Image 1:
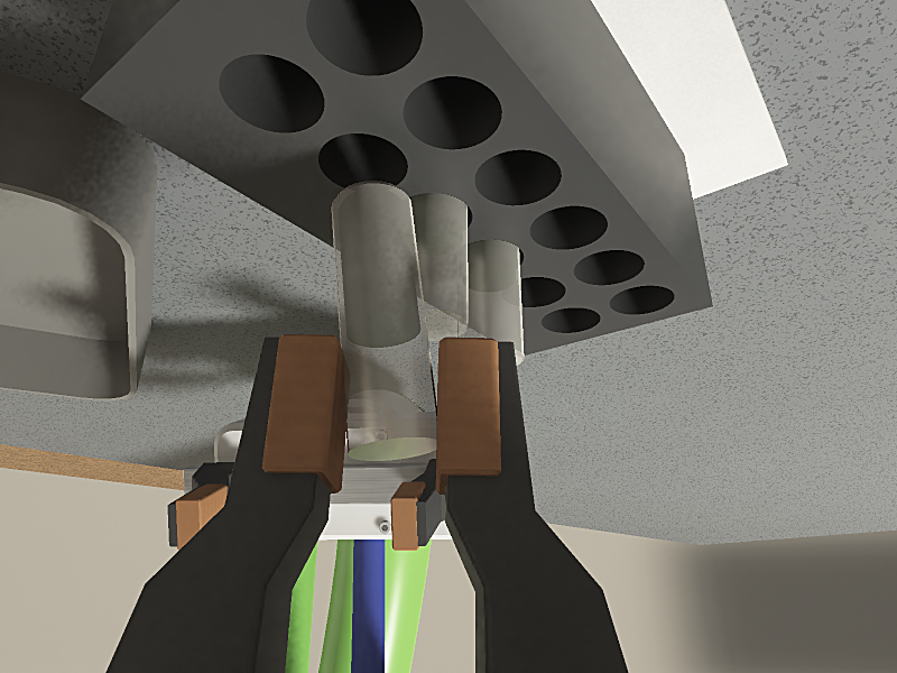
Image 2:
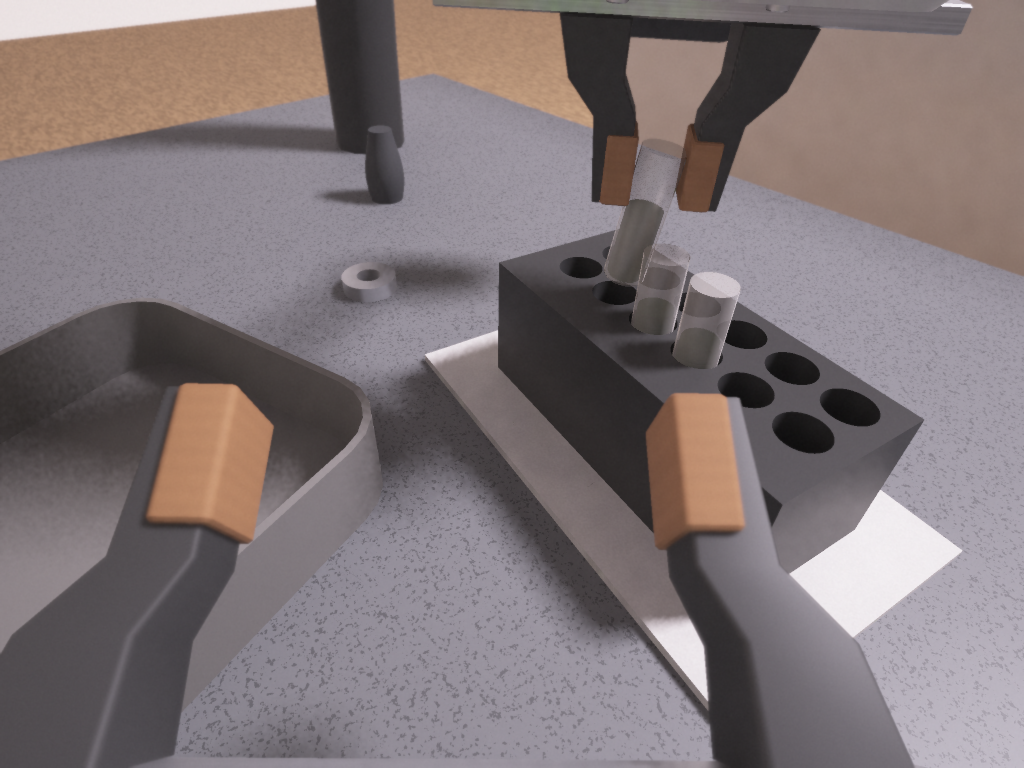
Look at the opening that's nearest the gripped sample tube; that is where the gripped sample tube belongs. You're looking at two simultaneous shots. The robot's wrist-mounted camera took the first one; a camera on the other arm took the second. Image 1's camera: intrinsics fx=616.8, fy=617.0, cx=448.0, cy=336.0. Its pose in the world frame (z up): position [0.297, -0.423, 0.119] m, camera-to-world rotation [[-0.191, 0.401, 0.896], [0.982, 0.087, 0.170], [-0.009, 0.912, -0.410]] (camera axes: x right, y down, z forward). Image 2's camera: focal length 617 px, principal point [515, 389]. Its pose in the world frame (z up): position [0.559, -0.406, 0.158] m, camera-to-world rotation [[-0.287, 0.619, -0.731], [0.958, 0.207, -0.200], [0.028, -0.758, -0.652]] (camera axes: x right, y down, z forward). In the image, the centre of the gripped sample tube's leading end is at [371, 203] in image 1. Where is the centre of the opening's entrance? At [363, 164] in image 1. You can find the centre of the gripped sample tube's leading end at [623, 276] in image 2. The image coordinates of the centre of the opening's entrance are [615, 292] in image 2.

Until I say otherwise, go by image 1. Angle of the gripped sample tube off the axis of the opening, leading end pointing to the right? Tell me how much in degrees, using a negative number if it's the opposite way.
-8

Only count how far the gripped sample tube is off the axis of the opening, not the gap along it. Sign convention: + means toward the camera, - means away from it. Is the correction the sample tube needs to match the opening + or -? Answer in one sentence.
The correction is +.
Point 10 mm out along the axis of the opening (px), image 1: [359, 214]
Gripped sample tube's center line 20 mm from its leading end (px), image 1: [381, 311]
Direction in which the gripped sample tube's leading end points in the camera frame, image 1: [-0.13, -0.91, 0.38]
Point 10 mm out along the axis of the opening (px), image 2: [619, 265]
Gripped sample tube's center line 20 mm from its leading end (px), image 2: [641, 219]
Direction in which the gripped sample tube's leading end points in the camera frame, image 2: [-0.16, 0.72, 0.67]
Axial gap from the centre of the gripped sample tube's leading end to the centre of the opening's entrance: 7 mm
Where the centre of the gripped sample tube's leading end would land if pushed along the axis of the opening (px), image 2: [620, 294]
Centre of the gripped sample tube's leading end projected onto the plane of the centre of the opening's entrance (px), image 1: [373, 169]

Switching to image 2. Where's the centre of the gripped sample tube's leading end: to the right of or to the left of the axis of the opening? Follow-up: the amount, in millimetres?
2 mm right

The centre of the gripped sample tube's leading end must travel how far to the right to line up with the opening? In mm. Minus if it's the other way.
-2

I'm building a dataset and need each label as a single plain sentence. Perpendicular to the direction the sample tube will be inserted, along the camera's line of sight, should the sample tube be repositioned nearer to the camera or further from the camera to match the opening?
It should be repositioned further from the camera.

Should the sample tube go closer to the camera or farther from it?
Farther
